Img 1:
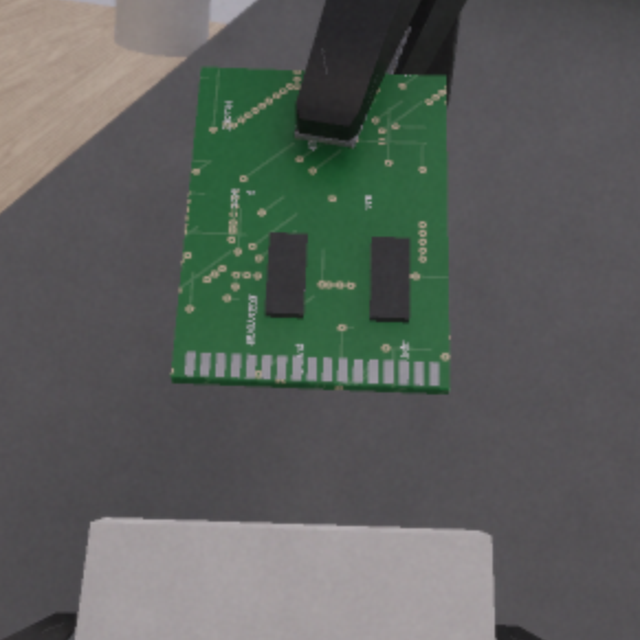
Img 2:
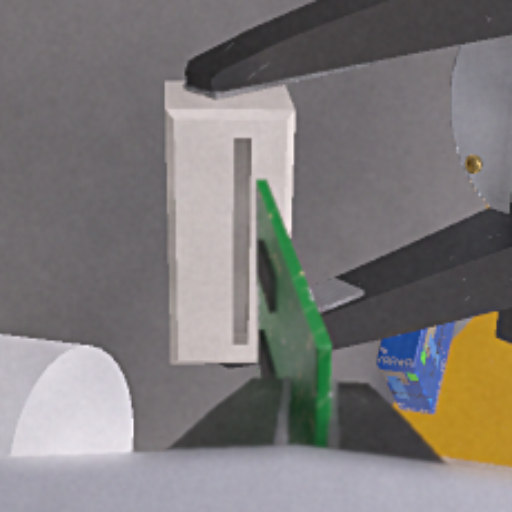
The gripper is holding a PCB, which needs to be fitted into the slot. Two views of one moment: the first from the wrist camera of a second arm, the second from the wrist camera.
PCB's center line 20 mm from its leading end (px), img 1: x=315, y=261
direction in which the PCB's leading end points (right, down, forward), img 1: [-0.05, 0.93, -0.37]
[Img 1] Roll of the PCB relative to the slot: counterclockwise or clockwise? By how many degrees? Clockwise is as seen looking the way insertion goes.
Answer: 1 degree counterclockwise
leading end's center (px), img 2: x=261, y=293
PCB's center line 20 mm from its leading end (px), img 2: x=279, y=353
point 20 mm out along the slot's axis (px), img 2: x=249, y=293
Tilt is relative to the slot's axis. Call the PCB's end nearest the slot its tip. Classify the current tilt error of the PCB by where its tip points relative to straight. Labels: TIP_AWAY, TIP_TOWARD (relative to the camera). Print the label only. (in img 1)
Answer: TIP_AWAY
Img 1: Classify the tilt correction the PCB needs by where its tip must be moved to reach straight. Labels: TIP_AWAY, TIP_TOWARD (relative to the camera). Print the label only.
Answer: TIP_TOWARD
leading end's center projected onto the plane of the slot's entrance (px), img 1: x=302, y=545
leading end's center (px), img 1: x=309, y=386
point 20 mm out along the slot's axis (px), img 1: x=297, y=413
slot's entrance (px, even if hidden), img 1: x=291, y=550
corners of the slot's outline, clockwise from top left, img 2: x=233, y=138, x=251, y=138, x=248, y=344, x=232, y=344
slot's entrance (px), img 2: x=241, y=246
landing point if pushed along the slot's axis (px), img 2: x=250, y=238
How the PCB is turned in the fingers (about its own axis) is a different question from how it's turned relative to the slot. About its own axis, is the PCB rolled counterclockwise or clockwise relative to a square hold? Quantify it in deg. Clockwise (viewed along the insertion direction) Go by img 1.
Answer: 1 degree counterclockwise
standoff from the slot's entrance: 23.2 mm
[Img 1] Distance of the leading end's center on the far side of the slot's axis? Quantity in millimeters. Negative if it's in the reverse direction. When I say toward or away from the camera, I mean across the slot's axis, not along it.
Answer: -1.7
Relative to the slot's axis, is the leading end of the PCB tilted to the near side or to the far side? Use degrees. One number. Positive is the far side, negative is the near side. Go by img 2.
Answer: 0
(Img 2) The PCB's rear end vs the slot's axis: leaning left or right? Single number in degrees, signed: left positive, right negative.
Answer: -2
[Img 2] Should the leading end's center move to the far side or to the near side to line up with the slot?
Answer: far side
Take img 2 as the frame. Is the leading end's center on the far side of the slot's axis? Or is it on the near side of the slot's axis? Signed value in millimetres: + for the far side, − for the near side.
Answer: -1.1
